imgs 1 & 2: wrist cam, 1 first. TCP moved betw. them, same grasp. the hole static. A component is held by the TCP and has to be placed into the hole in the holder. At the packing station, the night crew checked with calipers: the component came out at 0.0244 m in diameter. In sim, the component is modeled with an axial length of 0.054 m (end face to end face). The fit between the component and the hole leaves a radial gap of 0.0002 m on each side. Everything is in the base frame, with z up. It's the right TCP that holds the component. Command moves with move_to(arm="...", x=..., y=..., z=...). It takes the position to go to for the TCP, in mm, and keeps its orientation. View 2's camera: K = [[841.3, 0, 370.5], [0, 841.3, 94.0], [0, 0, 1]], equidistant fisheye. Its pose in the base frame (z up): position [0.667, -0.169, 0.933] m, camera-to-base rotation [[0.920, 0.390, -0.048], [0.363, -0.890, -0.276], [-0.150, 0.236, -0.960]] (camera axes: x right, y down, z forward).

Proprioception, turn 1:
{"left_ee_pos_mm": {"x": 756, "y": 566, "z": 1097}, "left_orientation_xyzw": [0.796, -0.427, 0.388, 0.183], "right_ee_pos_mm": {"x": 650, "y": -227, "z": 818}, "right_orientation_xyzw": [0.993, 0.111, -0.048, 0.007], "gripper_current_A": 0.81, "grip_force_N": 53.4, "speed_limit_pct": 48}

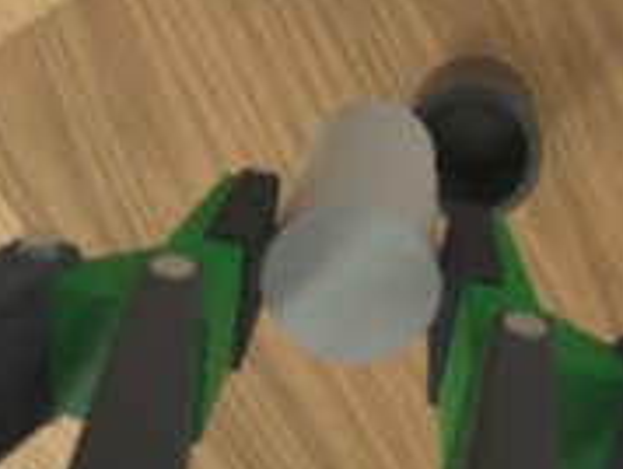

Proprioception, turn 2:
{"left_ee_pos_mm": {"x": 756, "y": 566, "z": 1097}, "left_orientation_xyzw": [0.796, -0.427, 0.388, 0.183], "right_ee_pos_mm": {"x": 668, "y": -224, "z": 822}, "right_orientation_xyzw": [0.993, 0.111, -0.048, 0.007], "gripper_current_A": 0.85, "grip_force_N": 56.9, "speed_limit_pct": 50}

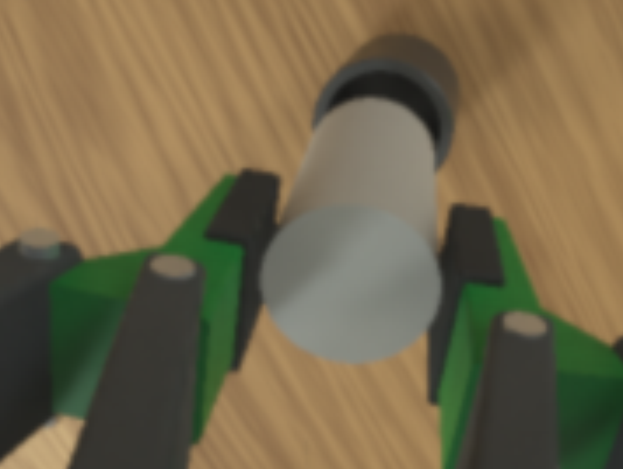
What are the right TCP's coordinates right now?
{"x": 668, "y": -224, "z": 822}
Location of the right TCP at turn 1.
{"x": 650, "y": -227, "z": 818}
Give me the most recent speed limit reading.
50%
